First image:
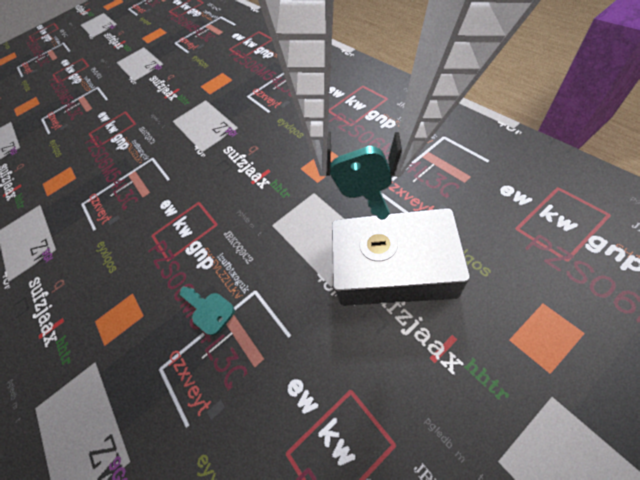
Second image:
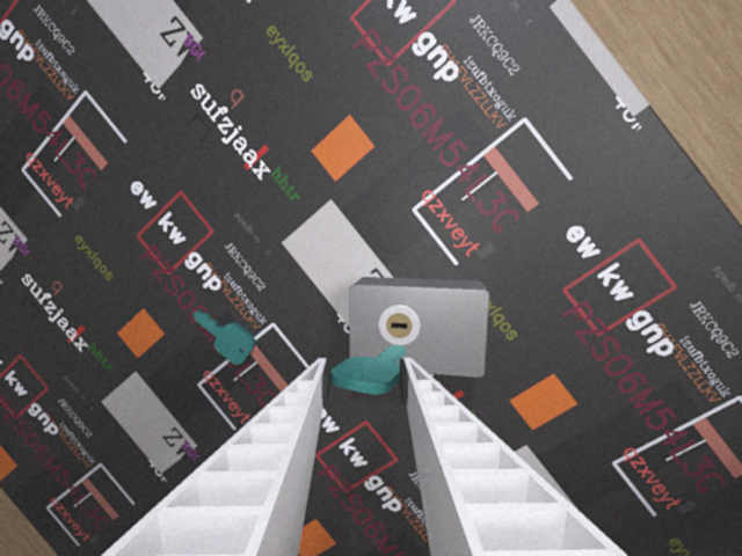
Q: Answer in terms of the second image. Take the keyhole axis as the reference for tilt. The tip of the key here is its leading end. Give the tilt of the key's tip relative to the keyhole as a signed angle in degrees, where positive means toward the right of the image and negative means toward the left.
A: +15°
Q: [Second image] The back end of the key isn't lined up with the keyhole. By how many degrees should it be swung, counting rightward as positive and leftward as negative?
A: +15°
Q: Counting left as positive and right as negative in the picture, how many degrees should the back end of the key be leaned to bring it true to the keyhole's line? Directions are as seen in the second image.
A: -15°
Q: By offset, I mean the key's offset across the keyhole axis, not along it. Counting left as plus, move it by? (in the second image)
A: 3 mm
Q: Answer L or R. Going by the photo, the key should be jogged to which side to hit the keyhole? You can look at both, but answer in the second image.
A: L
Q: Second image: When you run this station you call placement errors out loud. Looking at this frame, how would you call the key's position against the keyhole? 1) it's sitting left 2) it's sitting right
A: 2
